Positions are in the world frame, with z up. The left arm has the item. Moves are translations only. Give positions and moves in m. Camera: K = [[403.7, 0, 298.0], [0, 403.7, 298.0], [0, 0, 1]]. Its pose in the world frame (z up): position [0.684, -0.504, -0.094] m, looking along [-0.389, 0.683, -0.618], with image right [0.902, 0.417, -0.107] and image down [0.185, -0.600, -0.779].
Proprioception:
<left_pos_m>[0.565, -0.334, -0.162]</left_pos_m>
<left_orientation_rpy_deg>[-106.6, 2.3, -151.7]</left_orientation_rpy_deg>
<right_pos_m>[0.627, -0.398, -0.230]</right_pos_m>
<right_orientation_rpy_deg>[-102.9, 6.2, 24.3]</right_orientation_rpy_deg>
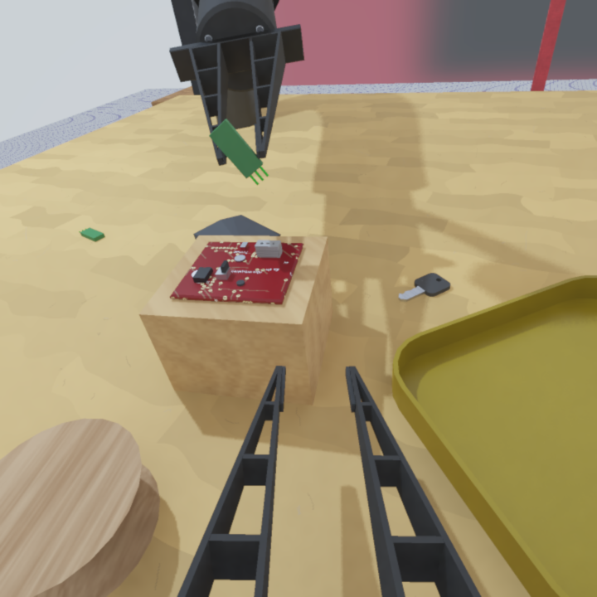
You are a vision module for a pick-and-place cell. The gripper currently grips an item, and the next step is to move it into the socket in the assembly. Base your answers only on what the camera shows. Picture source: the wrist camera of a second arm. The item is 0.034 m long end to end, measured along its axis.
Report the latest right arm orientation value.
[-102.9, 6.2, 24.3]
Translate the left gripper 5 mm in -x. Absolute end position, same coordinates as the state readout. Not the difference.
[0.560, -0.334, -0.162]
